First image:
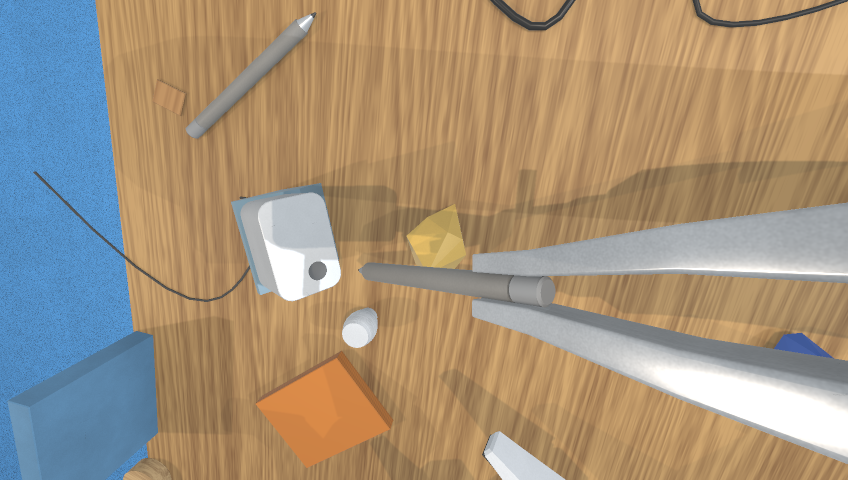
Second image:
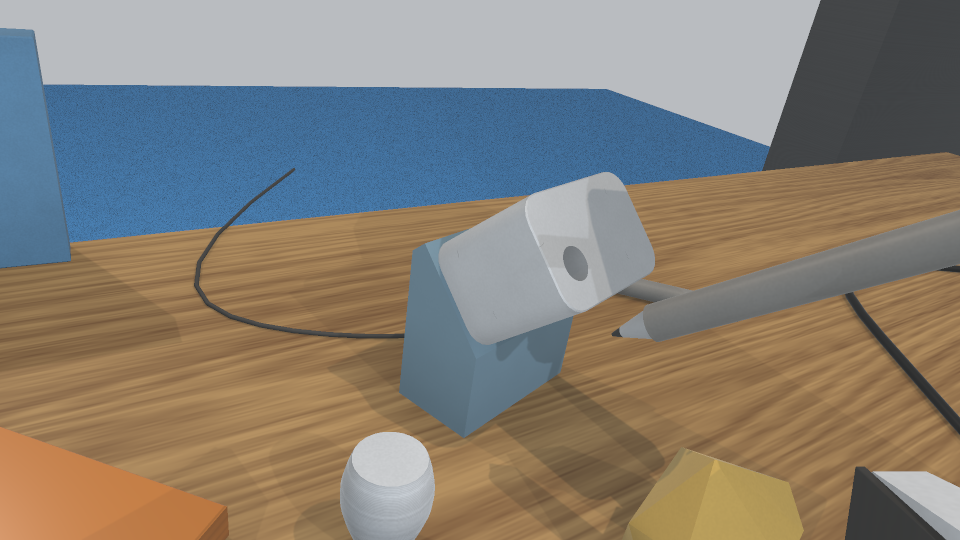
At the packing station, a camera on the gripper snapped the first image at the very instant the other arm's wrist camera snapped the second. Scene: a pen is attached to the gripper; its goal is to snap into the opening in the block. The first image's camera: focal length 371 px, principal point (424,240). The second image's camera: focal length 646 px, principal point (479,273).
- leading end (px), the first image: (358,270)
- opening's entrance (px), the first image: (317,270)
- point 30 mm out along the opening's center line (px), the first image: (340,279)
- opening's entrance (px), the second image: (575,263)
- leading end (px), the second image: (612,334)
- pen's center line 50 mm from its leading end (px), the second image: (791,284)
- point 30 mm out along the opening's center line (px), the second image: (660,227)
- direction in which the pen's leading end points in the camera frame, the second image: [-0.71, 0.30, 0.64]
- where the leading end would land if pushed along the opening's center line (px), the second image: (596,339)
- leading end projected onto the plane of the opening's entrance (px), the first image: (354,268)
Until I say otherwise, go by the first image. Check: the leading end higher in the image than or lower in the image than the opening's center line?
higher
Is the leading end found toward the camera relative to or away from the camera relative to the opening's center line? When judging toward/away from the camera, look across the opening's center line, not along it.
away
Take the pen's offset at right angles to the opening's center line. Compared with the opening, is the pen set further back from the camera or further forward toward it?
Further back
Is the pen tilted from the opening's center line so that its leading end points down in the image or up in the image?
down
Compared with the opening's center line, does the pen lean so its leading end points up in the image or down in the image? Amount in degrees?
down, 5°
